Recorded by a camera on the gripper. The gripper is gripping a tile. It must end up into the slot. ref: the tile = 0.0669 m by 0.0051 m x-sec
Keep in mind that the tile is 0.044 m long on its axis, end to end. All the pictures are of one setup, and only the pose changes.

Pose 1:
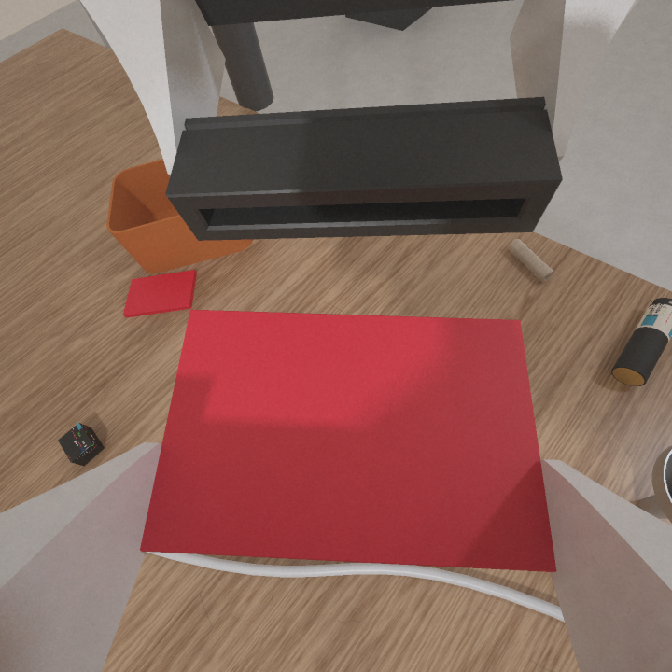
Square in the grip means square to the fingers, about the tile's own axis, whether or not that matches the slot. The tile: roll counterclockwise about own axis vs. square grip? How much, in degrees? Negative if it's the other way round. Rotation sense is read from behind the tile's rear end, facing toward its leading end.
0
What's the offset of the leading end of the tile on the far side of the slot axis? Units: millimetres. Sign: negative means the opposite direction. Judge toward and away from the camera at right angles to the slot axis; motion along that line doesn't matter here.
+7
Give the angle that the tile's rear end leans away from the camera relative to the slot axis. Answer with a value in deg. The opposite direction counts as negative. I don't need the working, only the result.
0
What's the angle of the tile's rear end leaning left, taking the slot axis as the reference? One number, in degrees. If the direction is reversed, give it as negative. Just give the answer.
0

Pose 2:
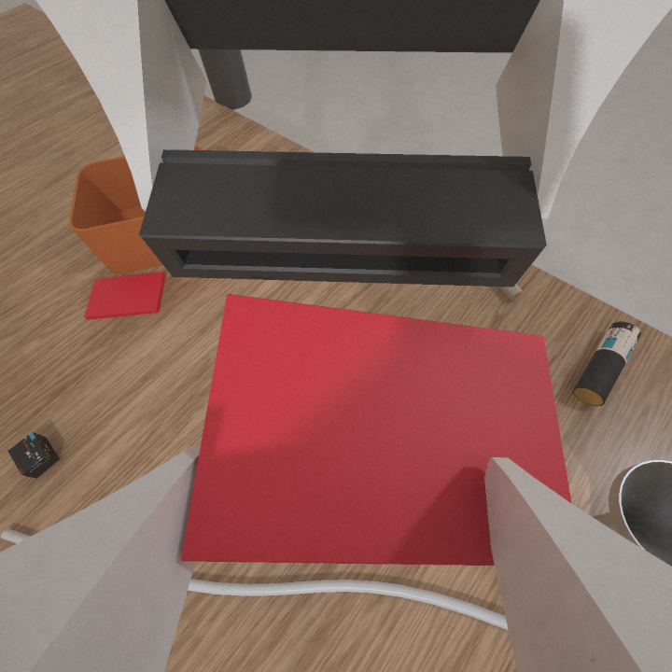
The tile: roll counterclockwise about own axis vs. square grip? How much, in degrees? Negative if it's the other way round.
-13
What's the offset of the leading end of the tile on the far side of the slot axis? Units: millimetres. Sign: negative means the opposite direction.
+6
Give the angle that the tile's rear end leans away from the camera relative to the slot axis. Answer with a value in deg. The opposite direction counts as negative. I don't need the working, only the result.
0
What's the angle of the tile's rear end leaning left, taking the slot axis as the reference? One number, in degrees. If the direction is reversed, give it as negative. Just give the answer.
0

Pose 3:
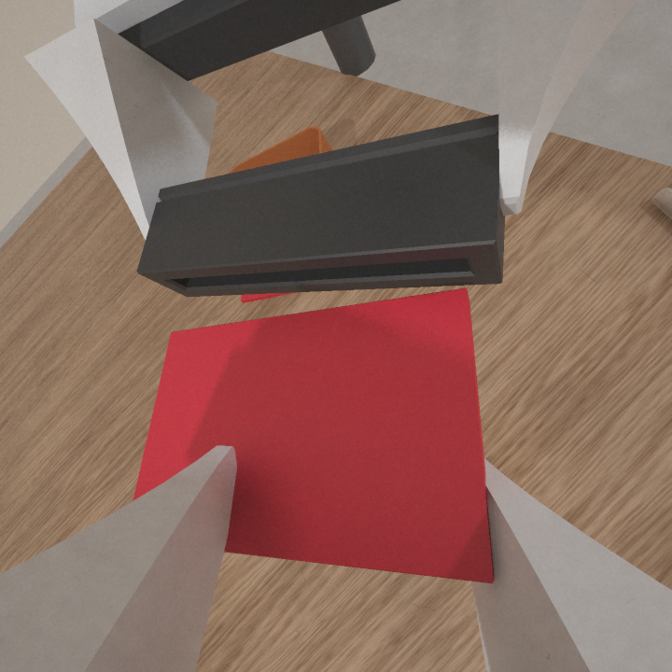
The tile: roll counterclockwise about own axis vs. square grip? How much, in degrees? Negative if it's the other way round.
+22
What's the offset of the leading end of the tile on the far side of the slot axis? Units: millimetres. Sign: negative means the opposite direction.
+4
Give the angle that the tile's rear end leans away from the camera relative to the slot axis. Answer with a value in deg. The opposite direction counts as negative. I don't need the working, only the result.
-9
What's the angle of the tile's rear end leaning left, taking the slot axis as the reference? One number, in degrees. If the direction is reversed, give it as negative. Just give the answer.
-4

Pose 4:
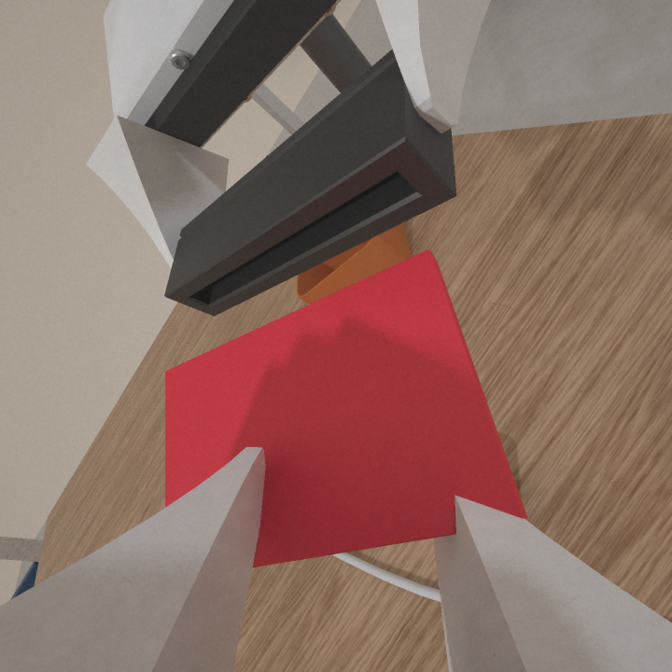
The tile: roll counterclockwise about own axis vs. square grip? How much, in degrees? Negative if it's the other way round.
+28
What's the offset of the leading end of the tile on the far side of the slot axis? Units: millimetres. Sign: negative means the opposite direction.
+2
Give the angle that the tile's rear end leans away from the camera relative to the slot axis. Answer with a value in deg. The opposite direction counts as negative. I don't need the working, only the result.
-5
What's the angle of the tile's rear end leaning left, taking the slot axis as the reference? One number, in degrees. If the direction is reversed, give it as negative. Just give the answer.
-13

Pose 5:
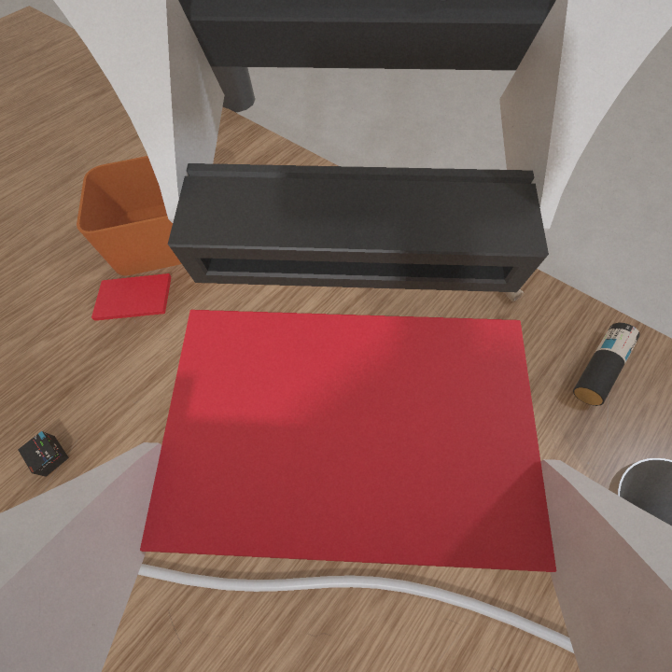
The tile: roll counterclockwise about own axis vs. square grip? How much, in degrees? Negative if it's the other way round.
0
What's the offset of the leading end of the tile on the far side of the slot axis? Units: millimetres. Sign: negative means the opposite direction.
0
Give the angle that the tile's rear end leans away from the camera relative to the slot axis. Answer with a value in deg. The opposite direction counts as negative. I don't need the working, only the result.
0
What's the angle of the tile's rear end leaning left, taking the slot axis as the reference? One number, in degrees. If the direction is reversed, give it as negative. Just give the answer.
0

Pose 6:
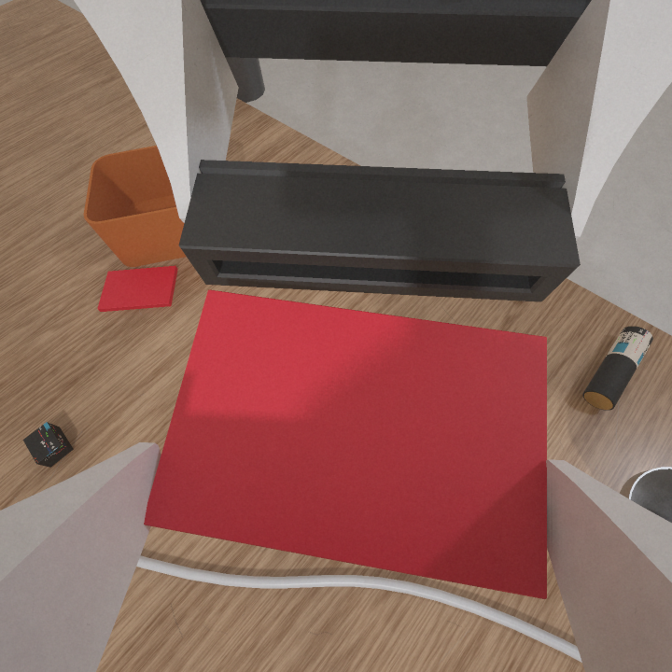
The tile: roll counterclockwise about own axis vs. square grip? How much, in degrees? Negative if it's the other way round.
0
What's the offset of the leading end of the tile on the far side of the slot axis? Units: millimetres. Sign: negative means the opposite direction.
0
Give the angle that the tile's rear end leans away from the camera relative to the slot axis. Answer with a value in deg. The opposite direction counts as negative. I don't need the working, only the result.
+3
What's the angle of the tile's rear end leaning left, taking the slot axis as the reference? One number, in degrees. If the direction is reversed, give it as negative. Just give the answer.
+5

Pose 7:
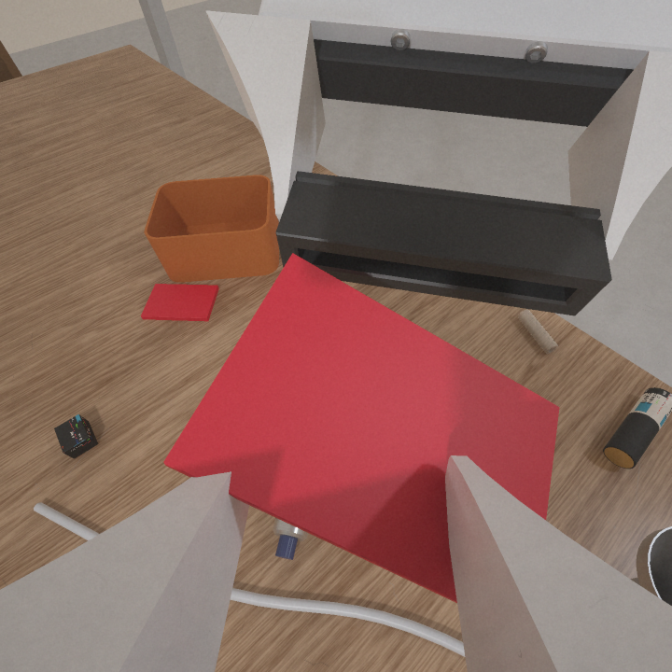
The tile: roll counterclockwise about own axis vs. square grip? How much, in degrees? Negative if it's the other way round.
-22
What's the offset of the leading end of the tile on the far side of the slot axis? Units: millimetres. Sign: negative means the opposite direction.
-4
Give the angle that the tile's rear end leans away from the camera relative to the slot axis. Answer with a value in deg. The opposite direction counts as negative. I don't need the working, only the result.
-4
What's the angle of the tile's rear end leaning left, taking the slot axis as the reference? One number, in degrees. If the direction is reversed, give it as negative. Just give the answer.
+11

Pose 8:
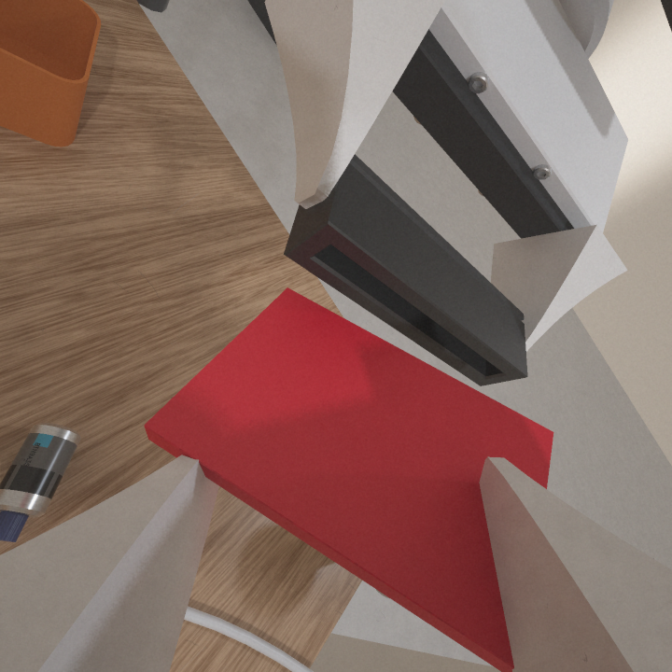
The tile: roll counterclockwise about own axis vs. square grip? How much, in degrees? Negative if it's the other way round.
-14
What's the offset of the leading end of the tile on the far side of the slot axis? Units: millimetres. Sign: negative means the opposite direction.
-4
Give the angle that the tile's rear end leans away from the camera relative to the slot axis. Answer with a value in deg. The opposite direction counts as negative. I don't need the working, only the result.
-19
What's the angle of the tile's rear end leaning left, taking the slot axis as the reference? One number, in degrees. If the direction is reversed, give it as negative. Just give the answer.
+15
